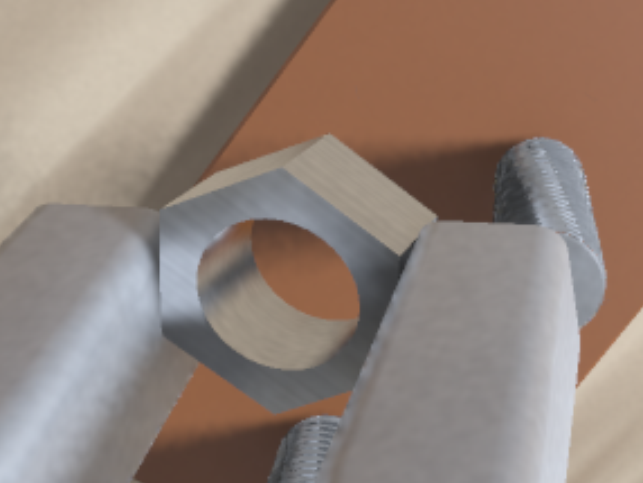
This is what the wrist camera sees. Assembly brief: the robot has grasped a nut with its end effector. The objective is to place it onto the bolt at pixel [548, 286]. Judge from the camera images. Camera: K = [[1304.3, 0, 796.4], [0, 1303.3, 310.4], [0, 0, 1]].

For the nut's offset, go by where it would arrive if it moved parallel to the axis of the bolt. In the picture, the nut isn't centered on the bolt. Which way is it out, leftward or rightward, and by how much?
Leftward, 13.7 mm

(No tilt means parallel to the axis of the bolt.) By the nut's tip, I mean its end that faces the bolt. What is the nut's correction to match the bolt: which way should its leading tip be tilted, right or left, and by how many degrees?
Left, 13 degrees

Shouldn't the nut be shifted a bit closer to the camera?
No

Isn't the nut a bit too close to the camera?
Yes

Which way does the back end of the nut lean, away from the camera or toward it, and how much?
Away from the camera, 6 degrees.

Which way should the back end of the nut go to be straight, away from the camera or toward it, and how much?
Toward the camera, 6 degrees.
